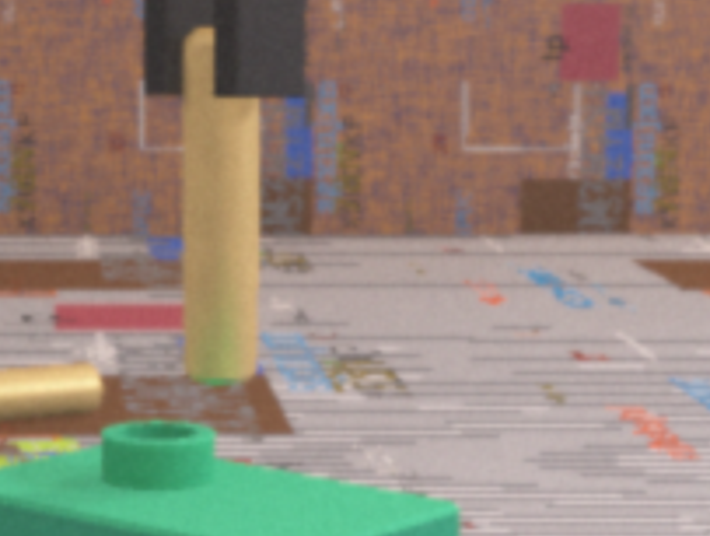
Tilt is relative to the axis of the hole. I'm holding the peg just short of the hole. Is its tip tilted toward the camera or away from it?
Away from the camera.
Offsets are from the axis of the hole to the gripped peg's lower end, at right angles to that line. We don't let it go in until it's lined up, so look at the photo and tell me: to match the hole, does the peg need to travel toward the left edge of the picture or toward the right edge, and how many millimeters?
Toward the left edge, 14.0 mm
